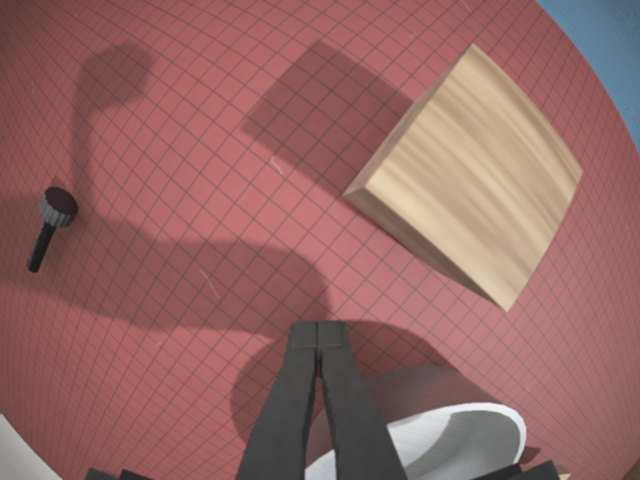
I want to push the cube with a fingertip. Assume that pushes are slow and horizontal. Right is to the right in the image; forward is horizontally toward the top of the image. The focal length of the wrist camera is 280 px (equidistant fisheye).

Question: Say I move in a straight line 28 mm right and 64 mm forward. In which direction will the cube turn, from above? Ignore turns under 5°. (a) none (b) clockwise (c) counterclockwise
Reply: b
